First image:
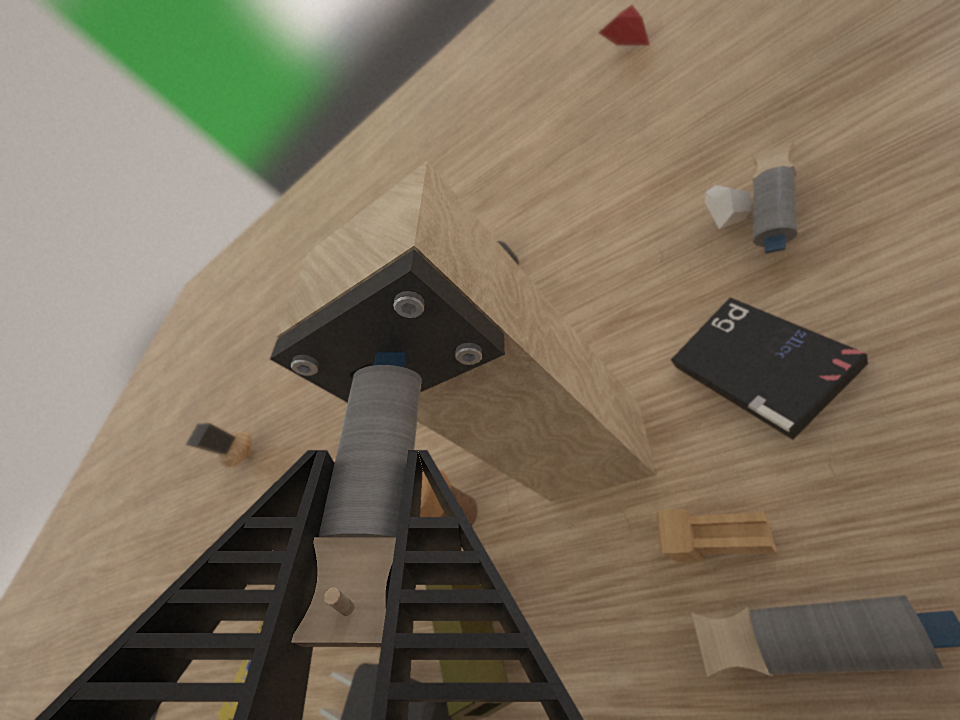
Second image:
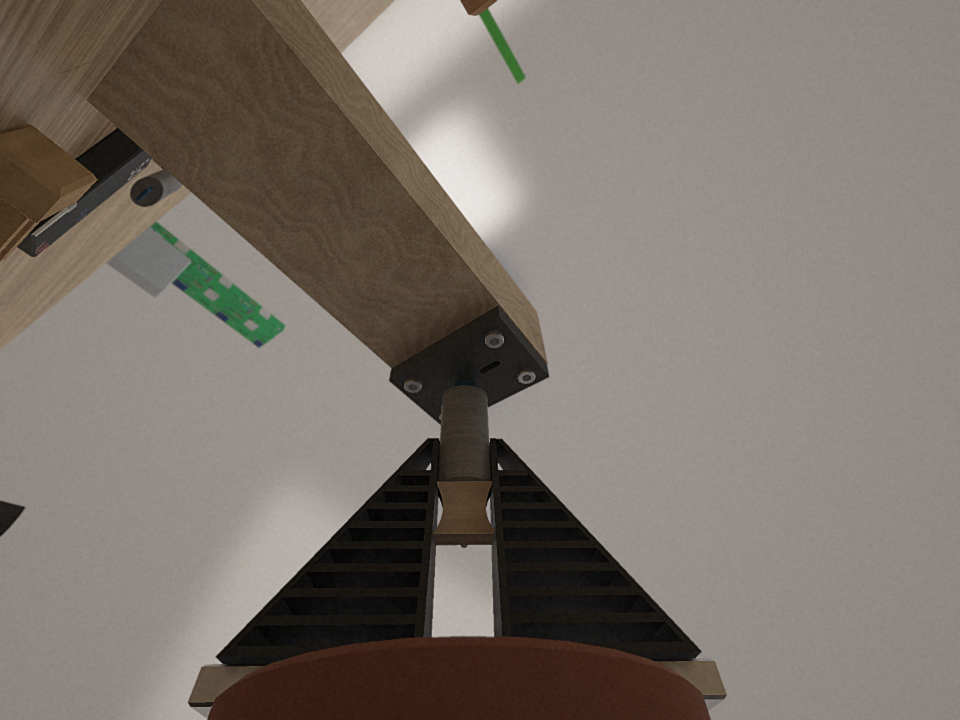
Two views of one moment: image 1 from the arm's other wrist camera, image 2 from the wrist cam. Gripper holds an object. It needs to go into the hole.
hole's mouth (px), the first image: [361, 371]
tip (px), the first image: [391, 354]
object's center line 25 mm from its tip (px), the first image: [374, 462]
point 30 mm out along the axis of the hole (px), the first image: [334, 501]
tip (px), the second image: [464, 382]
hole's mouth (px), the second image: [489, 367]
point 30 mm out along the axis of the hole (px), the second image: [494, 443]
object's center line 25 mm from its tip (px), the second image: [464, 443]
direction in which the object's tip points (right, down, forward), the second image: [-0.02, -0.65, 0.76]
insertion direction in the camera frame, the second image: [-0.02, -0.65, 0.76]
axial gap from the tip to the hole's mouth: 0 mm
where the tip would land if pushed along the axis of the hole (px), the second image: [464, 381]
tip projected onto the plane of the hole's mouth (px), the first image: [391, 353]
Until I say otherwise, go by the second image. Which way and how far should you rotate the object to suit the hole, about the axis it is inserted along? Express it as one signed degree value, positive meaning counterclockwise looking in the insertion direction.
+37°
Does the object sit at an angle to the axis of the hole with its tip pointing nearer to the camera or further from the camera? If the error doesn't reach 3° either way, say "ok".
ok
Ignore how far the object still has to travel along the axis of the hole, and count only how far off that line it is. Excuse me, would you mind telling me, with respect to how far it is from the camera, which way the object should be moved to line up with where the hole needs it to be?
Nearer the camera
